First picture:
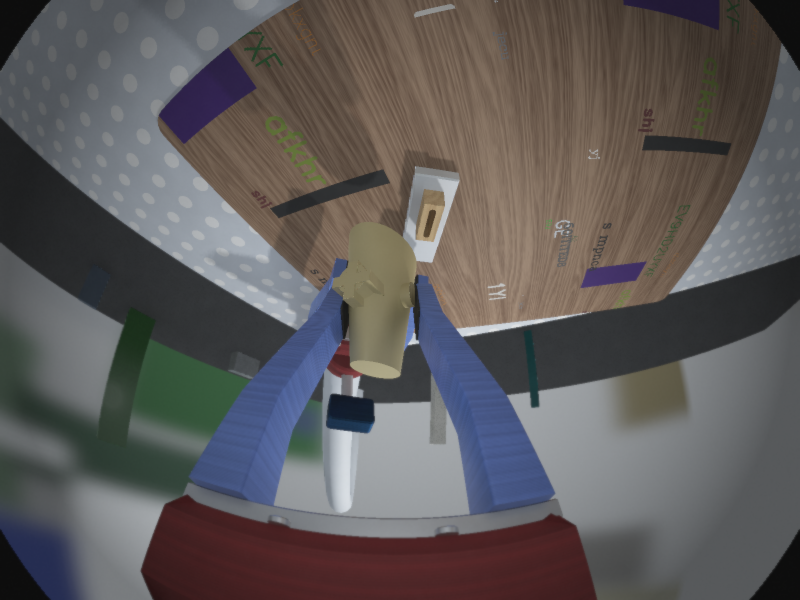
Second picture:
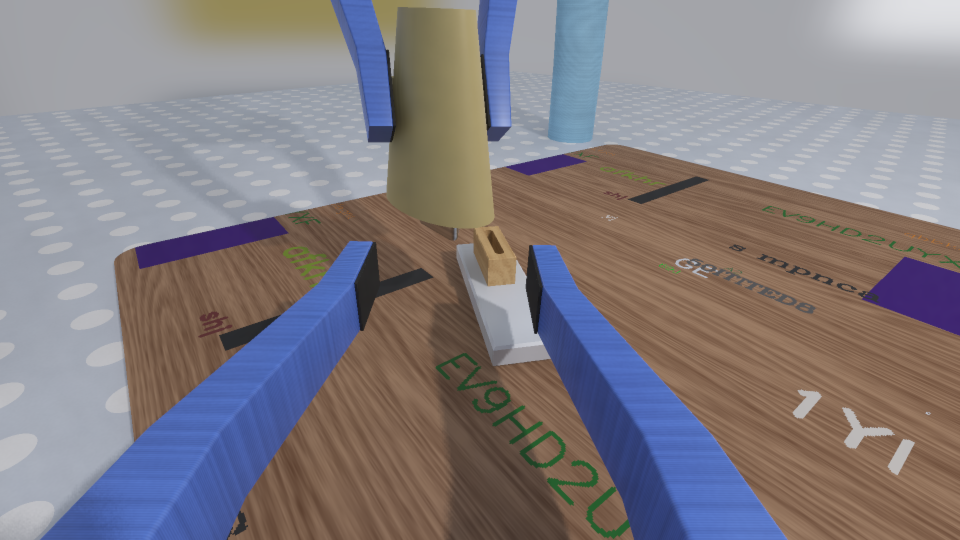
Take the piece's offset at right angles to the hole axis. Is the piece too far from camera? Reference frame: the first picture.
Yes
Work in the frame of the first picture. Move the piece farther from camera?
No
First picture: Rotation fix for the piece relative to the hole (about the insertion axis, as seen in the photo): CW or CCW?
CW
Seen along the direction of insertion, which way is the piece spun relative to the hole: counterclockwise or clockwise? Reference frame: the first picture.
It's spun counterclockwise.
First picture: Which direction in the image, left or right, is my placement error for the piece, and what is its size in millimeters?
Left, 26.3 mm
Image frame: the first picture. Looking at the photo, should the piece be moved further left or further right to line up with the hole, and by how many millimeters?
Further right, 26.3 mm
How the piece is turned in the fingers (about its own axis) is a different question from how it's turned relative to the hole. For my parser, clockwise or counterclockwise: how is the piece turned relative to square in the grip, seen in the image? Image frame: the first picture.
counterclockwise
